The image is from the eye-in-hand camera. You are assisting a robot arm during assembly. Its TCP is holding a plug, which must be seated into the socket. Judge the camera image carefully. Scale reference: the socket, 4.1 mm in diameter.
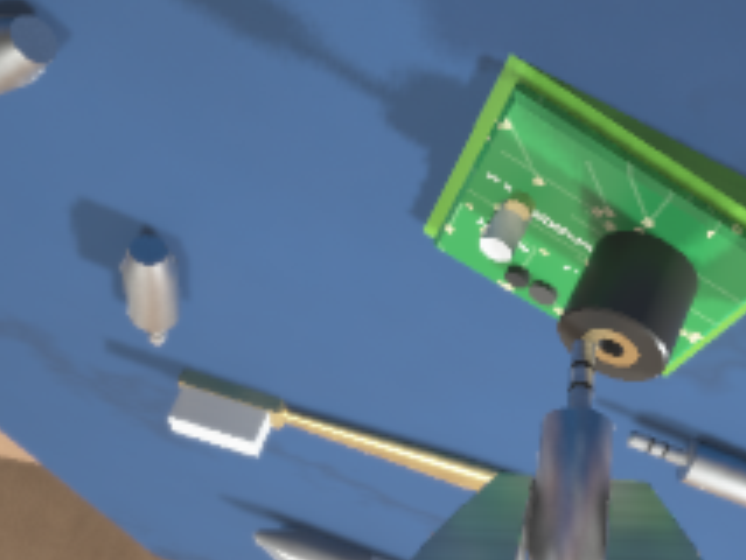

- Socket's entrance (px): x=611, y=347
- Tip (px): x=584, y=343
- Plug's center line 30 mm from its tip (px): x=568, y=532

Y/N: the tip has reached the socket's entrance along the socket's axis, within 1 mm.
Yes
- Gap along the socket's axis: 1 mm
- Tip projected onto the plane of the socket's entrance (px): x=585, y=340
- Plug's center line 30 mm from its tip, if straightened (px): x=501, y=521

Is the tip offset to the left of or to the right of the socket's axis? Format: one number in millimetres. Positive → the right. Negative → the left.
-4

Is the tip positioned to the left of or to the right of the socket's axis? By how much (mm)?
Left, 4 mm

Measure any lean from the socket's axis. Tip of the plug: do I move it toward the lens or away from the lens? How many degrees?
Toward the lens, 5°
